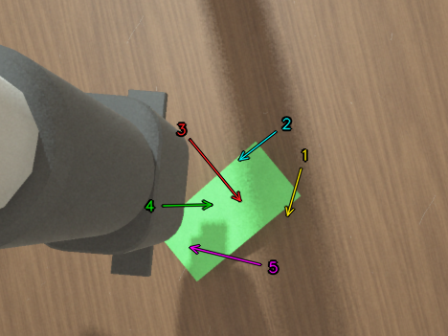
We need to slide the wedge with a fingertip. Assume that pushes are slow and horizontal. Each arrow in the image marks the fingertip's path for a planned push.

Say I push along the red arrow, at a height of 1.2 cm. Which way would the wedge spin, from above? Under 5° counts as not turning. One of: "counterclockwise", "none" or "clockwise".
none
